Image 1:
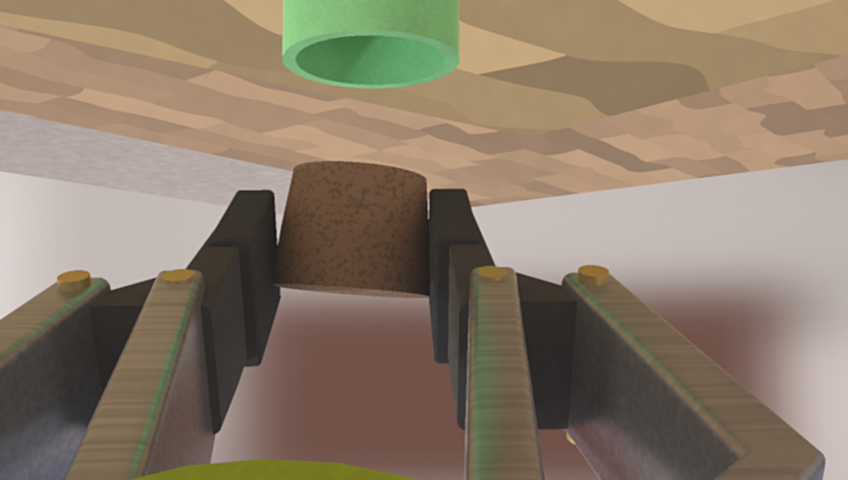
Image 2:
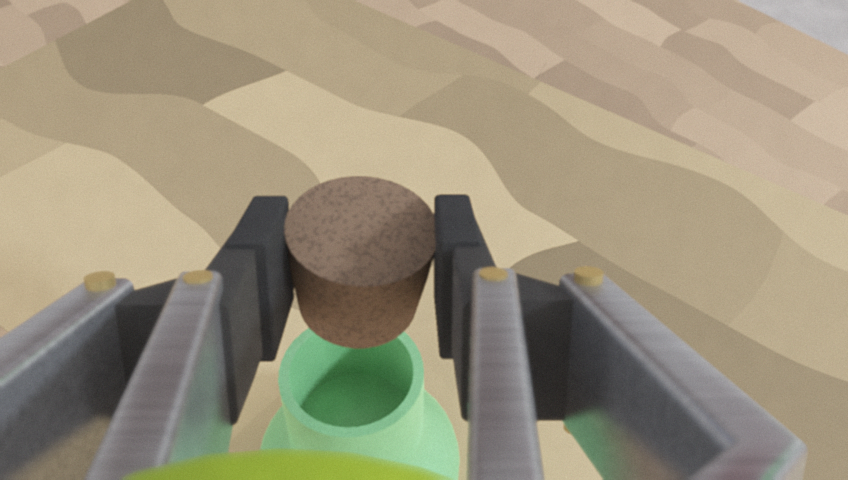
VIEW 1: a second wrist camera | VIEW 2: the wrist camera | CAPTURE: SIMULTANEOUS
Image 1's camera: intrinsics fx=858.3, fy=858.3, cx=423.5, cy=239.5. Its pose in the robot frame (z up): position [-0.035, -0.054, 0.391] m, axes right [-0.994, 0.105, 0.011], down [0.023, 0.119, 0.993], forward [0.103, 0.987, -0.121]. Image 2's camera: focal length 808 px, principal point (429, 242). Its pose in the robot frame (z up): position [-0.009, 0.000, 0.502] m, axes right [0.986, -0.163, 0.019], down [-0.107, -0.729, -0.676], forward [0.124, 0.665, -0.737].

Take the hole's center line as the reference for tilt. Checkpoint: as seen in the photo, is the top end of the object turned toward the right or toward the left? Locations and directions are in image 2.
right
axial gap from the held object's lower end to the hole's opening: 22 mm
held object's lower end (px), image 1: (360, 175)
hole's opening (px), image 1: (371, 62)
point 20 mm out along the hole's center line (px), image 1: (372, 159)
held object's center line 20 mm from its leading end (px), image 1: (352, 272)
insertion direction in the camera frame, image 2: [-0.02, 0.68, 0.74]
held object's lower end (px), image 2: (358, 300)
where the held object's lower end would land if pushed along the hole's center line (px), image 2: (362, 355)

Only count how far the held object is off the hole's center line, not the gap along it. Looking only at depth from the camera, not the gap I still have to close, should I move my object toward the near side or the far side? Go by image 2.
Toward the near side.
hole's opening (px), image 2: (351, 372)
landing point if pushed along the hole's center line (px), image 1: (360, 69)

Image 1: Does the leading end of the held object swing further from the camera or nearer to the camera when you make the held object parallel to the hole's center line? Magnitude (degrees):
further, 1°

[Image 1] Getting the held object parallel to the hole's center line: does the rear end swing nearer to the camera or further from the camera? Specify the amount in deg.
nearer, 1°
